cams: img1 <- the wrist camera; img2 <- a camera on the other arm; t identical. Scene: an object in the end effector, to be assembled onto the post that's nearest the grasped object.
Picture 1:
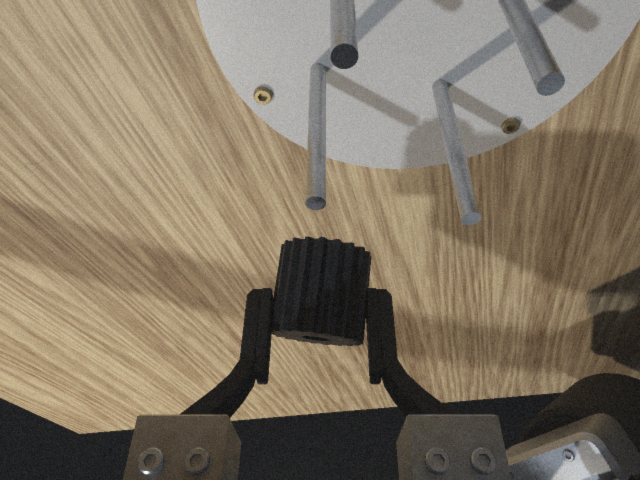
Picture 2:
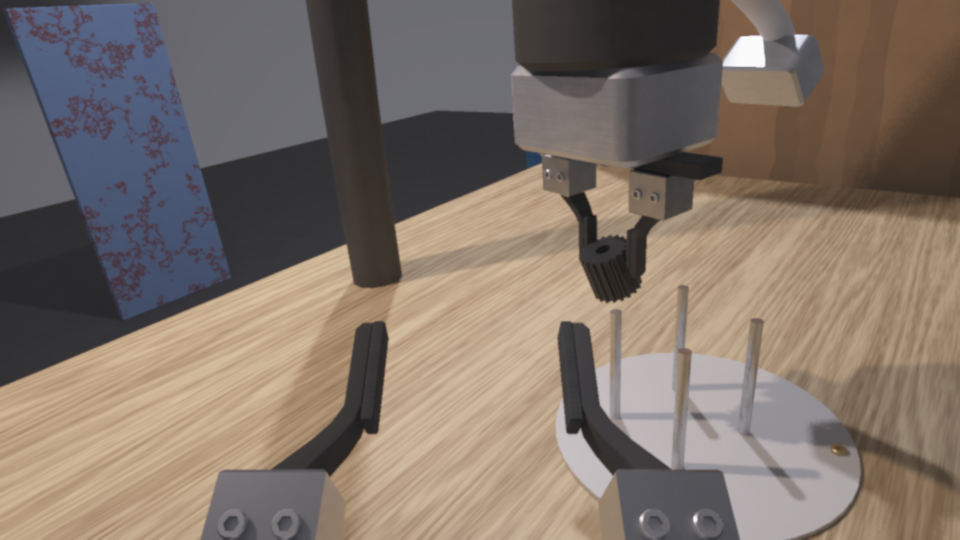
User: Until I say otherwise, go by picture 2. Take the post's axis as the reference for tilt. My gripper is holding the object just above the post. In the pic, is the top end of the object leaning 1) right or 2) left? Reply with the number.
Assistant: 2
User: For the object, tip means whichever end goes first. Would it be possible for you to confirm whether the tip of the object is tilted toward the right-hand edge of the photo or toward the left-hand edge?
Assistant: It is tilted toward the right-hand edge.
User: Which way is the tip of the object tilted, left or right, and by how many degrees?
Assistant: Right, 18 degrees
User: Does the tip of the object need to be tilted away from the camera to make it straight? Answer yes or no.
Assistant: no
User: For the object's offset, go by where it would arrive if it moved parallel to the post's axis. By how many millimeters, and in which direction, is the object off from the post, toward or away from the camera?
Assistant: 3.3 mm toward the camera
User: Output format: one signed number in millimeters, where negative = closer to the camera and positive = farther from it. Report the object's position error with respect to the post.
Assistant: -3.3
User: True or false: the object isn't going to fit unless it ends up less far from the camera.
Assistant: False
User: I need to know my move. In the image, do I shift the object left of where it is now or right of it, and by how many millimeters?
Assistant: Left of it, 0.7 mm
